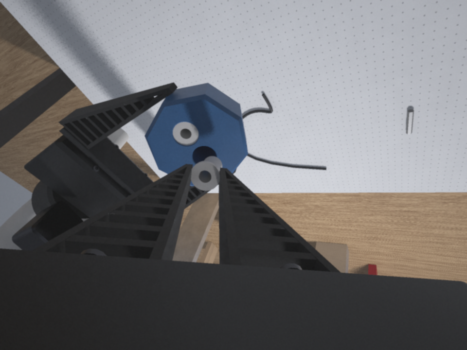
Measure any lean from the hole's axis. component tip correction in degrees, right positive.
-10
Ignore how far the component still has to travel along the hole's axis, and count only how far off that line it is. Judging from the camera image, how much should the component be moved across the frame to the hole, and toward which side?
5.4 mm toward the left
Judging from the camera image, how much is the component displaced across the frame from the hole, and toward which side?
5.4 mm toward the right
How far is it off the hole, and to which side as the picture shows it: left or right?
5.4 mm to the right
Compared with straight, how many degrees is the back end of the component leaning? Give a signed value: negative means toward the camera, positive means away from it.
-15°
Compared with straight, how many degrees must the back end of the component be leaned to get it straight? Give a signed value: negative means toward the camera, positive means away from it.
+15°
